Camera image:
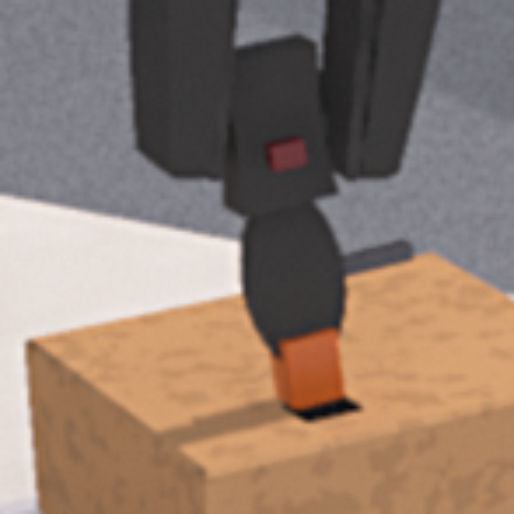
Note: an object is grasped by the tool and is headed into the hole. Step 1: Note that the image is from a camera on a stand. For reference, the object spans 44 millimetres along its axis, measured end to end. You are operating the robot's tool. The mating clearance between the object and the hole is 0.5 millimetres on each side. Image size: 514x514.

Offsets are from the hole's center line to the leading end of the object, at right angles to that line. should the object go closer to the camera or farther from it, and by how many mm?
closer to the camera, 2.4 mm

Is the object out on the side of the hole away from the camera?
Yes

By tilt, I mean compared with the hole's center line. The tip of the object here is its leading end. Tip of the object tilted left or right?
Right

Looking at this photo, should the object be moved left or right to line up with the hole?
It should be moved right.

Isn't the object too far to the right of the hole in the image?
No
